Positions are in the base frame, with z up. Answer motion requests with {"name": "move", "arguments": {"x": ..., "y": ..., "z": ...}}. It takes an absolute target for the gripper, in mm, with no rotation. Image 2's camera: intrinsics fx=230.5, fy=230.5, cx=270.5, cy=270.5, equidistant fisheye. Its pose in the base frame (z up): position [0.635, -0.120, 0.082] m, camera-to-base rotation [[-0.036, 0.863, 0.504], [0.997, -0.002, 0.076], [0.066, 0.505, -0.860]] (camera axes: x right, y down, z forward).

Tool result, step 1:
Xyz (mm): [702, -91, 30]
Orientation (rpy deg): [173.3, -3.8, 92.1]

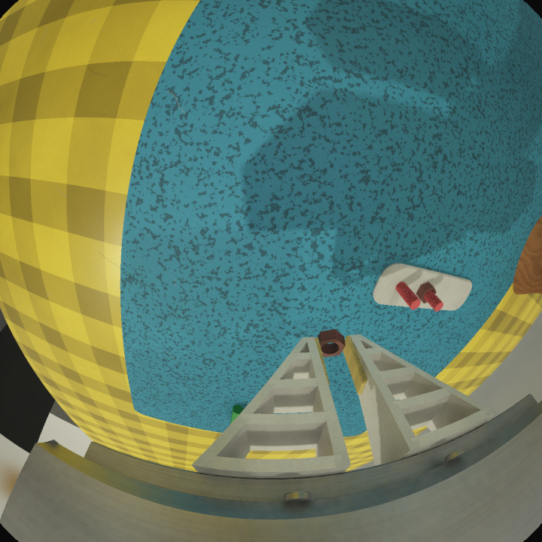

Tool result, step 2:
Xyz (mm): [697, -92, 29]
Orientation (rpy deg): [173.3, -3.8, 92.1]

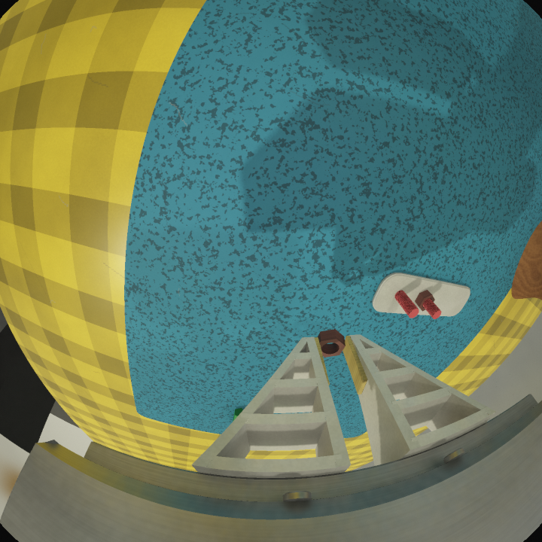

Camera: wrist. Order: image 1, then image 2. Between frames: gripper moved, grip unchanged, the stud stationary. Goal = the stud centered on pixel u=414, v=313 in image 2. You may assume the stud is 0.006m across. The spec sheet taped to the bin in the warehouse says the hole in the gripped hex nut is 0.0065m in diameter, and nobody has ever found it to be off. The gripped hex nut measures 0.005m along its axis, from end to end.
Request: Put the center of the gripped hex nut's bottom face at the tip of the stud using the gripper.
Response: {"name": "move", "arguments": {"x": 695, "y": -47, "z": 22}}
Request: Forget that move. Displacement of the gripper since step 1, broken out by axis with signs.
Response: [-5, -1, -1]
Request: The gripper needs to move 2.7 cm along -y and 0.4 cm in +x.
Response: {"name": "move", "arguments": {"x": 701, "y": -119, "z": 29}}
